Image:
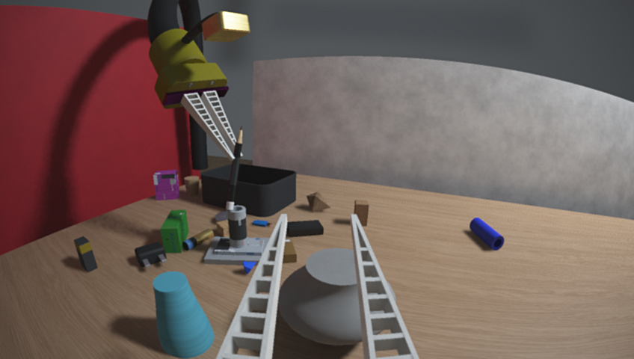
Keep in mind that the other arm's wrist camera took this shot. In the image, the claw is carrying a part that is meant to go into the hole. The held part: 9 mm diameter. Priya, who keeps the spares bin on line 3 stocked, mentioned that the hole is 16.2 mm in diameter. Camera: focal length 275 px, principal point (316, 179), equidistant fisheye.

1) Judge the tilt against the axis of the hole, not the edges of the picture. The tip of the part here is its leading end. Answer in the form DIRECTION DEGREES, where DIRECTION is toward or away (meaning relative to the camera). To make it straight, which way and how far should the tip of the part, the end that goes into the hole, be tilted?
away 10.0

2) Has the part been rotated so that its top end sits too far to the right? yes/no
yes

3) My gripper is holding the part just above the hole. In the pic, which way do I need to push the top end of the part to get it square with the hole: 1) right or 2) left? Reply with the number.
2

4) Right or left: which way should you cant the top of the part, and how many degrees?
Left, 10.7 degrees

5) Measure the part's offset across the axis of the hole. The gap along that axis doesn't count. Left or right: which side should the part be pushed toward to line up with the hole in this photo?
right

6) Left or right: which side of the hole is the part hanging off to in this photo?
left
